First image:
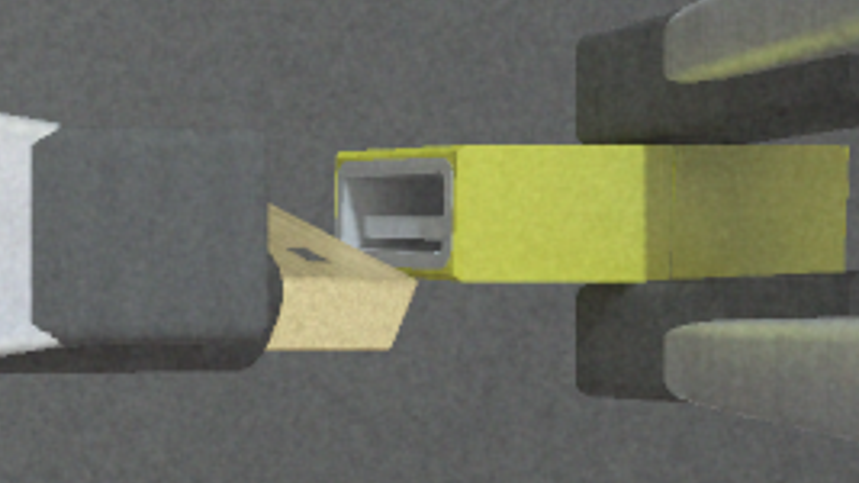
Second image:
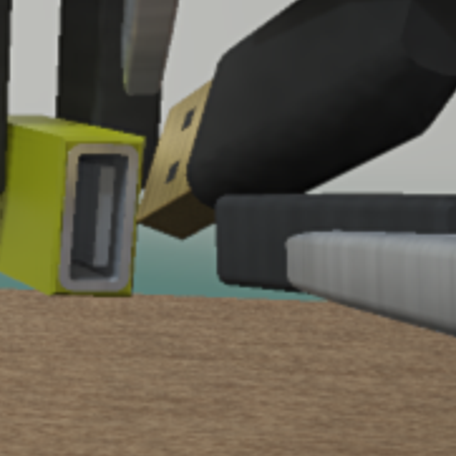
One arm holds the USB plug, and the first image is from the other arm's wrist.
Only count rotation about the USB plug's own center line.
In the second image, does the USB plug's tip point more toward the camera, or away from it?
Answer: Away

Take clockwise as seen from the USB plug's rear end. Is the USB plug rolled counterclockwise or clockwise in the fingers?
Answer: Clockwise
